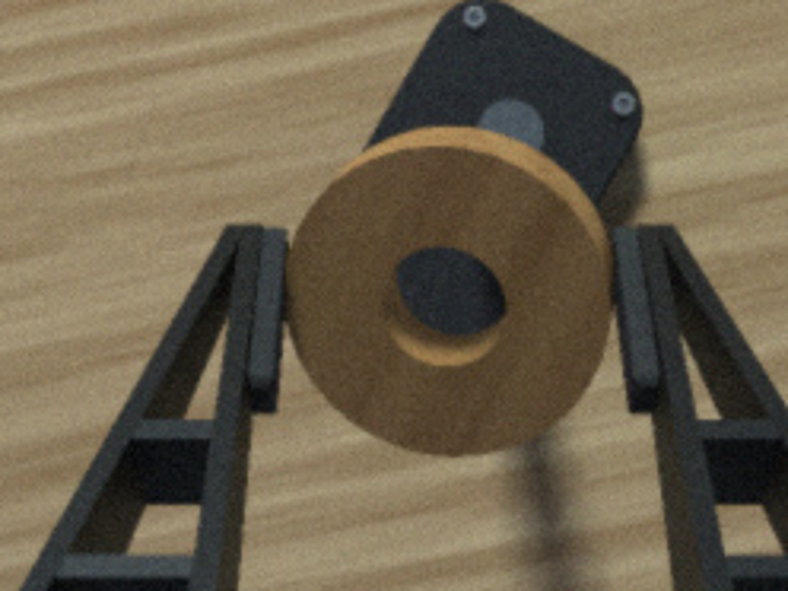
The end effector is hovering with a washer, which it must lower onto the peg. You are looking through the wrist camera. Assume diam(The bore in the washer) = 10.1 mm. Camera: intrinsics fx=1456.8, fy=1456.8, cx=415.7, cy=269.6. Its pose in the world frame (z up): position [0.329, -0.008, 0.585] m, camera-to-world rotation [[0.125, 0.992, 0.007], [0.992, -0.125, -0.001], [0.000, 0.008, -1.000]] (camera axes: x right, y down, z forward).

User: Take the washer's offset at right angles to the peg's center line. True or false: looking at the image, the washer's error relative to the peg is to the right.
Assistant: False
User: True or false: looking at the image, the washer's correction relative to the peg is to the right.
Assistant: True
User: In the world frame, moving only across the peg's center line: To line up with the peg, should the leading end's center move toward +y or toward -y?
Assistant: +y
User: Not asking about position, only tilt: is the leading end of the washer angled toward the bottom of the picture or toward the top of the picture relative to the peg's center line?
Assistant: Up
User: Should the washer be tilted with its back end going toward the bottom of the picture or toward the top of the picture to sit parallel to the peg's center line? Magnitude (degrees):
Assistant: Up, 19 deg
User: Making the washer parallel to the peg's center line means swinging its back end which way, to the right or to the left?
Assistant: Right
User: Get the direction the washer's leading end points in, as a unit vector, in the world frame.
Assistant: [-0.29, 0.22, -0.93]
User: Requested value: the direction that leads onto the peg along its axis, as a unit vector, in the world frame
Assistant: [0.00, 0.00, -1.00]
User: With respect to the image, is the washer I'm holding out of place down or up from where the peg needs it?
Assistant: down
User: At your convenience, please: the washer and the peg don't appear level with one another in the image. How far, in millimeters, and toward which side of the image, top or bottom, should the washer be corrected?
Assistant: Toward the top, 19.5 mm
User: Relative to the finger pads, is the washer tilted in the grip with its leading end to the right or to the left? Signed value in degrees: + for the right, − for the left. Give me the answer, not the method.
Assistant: 10
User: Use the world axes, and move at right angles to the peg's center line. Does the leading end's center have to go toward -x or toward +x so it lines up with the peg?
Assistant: -x
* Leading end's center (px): [456, 279]
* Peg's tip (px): [510, 133]
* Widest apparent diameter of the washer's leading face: 314 px
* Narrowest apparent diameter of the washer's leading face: 291 px
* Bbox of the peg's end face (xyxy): [477, 100, 543, 166]
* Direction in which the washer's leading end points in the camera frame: [0.18, -0.33, 0.93]
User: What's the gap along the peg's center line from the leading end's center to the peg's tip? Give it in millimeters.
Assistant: Hard to tell when looking along the axis: probably 81 to 103 mm. A side view would help.
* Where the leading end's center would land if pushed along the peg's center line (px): [440, 271]
